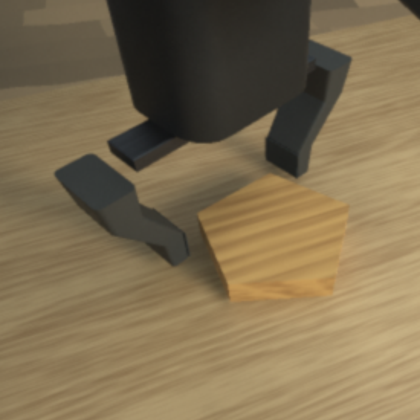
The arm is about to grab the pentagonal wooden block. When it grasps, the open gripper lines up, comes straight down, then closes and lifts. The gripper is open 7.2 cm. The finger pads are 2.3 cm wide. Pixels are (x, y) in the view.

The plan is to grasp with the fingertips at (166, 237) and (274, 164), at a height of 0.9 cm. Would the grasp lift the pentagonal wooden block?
Yes.
